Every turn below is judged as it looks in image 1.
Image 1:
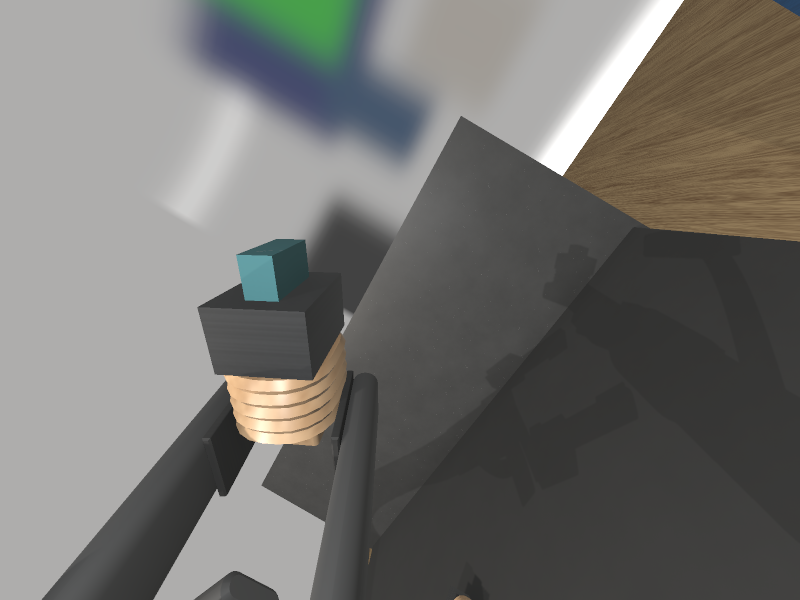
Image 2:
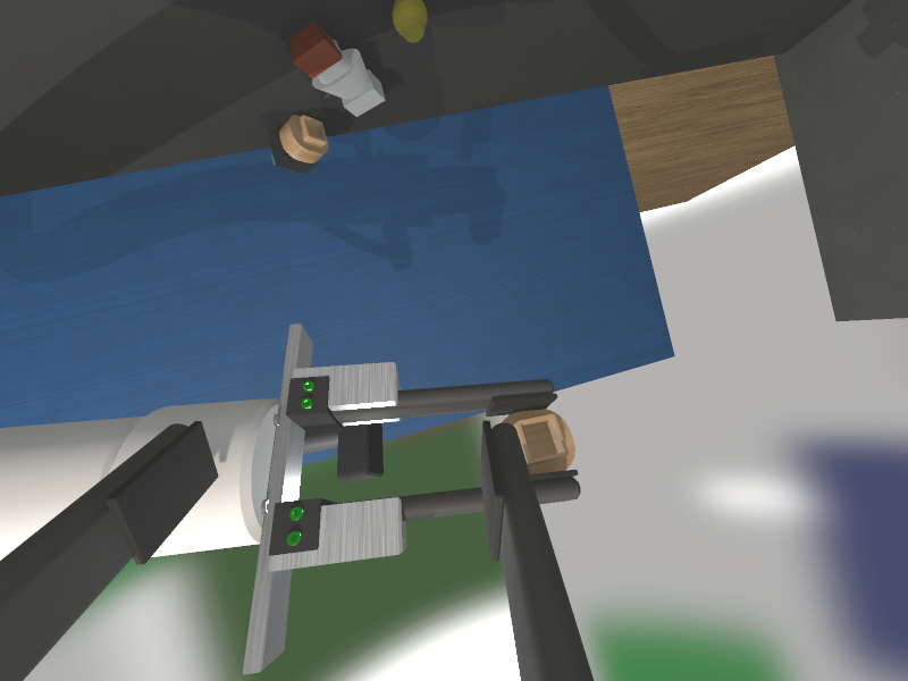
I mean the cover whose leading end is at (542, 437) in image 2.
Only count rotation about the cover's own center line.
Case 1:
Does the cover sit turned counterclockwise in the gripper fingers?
no
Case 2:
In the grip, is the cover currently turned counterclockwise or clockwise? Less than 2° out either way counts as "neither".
clockwise
